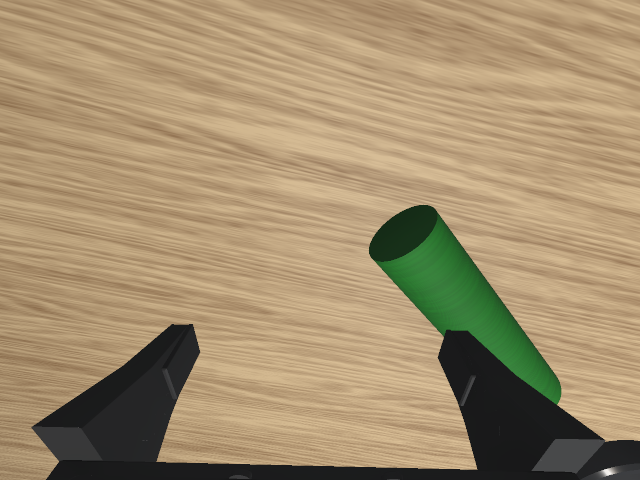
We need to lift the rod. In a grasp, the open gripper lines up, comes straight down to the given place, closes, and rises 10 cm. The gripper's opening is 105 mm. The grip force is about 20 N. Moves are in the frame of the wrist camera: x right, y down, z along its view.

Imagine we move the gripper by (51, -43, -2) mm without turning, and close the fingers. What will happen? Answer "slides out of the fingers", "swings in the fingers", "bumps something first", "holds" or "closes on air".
slides out of the fingers

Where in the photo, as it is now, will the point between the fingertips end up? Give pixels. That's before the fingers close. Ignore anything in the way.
(439, 241)

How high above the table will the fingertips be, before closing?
32 mm

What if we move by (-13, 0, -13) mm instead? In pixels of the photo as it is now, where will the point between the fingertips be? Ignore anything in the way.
(284, 353)

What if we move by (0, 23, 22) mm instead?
(319, 369)
